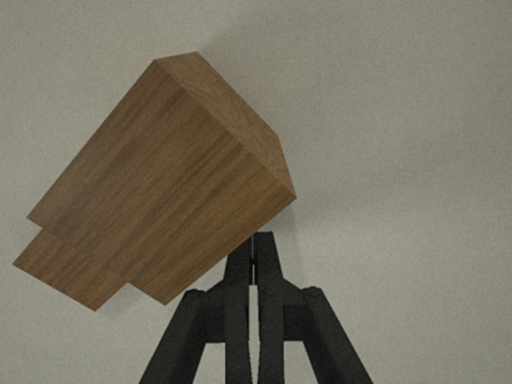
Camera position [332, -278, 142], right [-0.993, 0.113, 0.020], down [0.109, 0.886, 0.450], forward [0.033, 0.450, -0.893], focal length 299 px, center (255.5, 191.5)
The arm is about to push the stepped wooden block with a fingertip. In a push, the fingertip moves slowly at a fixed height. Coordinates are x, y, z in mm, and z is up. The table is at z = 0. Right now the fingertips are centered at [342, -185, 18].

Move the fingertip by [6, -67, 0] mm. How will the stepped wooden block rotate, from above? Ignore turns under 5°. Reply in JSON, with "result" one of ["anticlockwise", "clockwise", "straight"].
{"result": "anticlockwise"}

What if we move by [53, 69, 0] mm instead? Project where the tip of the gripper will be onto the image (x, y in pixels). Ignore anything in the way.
[180, 345]

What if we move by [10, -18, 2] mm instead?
[228, 222]
